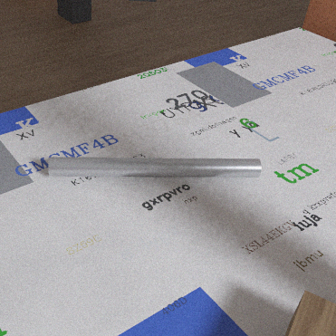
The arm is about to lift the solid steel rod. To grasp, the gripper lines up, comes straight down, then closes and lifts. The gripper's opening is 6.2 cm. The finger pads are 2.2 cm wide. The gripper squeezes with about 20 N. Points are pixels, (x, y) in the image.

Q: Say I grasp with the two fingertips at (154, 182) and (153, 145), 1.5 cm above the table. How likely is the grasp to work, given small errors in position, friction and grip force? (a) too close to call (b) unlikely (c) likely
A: b
